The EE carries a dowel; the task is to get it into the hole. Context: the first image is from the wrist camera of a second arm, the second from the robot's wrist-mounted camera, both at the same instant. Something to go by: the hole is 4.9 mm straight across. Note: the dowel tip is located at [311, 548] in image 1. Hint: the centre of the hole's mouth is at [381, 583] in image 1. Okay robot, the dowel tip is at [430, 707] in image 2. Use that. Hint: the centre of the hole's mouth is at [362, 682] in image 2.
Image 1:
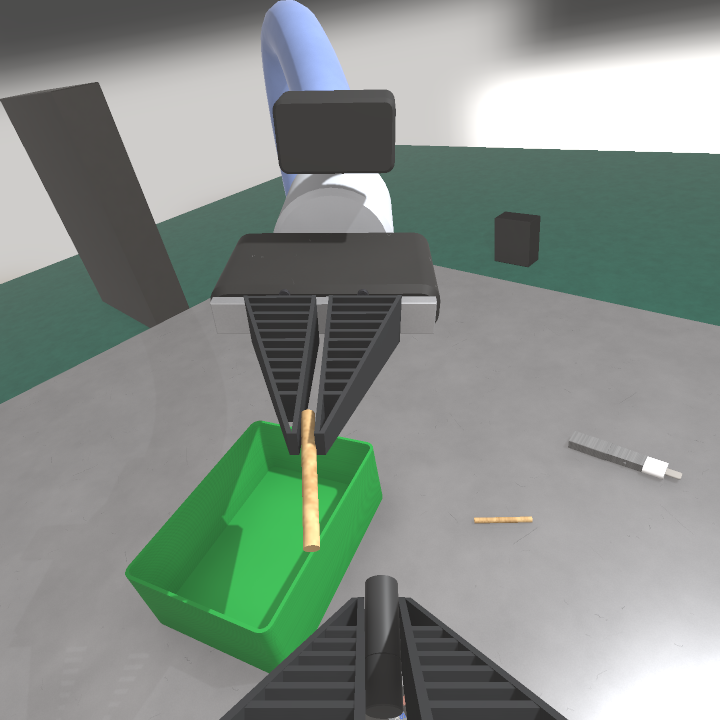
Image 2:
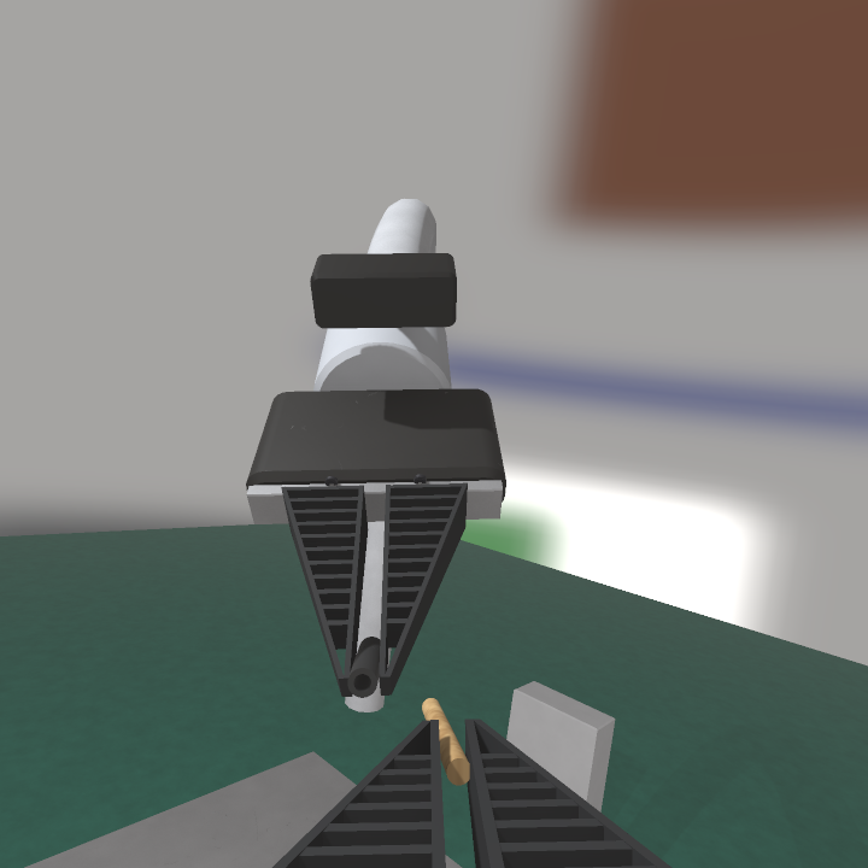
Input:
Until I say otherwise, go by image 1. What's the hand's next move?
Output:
Tilt the dowel's tail end 7° right and 9° away from the camera, pivoting on its tip. Move the dowel 0.0188 m right and 0.0034 m toward the camera. Then push it straight in.
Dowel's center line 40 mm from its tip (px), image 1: [308, 429]
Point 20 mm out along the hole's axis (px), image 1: [380, 516]
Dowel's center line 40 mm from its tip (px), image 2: [453, 759]
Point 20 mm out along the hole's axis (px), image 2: [353, 714]
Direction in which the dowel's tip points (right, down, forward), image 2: [-0.12, 0.17, 0.98]
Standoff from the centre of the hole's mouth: 0.0111 m
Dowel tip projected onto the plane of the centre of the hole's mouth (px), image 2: [430, 690]
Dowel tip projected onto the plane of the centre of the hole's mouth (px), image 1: [307, 587]
